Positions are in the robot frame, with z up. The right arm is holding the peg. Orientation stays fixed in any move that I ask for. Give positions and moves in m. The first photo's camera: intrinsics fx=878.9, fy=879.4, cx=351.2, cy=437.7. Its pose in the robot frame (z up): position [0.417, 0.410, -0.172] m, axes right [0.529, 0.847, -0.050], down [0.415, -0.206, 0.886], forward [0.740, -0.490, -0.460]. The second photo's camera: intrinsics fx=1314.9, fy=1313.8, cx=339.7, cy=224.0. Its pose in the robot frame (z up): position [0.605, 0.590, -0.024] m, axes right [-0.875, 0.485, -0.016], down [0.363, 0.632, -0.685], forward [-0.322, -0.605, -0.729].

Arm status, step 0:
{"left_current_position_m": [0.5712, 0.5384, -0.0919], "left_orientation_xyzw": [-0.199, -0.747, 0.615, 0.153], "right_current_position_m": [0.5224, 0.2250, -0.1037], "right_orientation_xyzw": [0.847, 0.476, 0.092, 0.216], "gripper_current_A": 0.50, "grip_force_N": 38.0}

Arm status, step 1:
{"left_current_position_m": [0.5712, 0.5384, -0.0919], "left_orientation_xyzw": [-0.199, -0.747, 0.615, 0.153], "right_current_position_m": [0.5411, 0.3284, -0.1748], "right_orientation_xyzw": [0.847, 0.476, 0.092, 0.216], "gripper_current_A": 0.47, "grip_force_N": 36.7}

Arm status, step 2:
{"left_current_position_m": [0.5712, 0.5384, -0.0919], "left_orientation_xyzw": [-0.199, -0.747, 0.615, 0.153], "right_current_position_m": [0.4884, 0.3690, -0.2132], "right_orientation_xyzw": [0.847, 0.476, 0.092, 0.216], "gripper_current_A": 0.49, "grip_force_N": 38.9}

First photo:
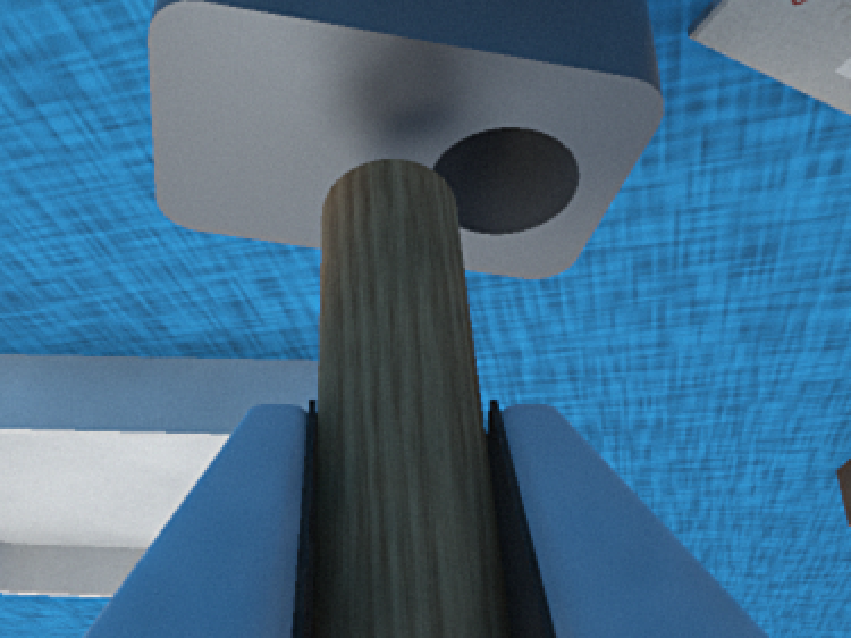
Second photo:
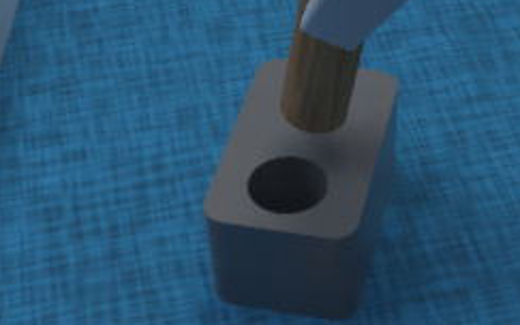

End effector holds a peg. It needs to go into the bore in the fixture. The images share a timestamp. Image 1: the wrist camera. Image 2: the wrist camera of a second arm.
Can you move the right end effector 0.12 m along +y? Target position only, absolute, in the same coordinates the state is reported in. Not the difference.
[0.4884, 0.4890, -0.2132]
